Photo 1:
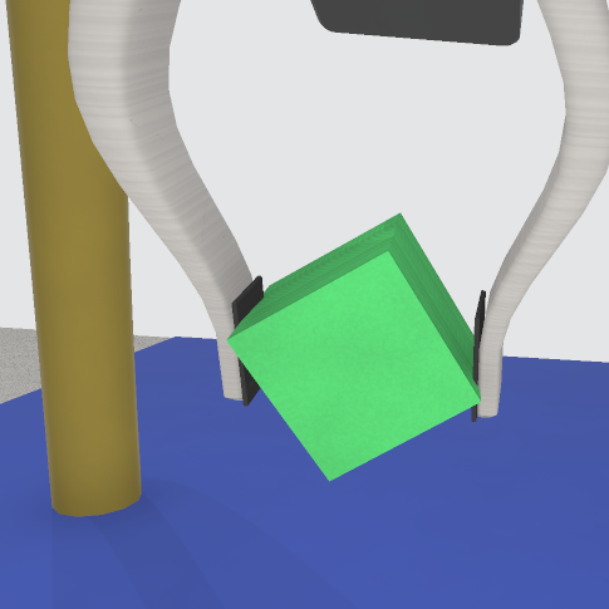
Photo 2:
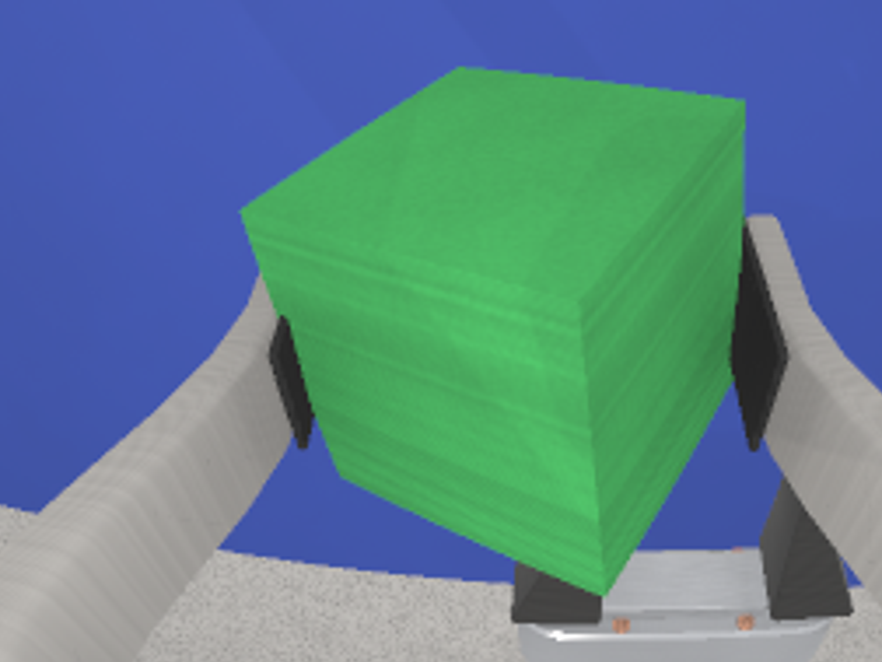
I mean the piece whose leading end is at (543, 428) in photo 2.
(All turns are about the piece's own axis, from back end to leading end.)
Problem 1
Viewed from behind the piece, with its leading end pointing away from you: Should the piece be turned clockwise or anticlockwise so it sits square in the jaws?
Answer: anticlockwise
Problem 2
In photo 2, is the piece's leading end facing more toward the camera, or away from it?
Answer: away
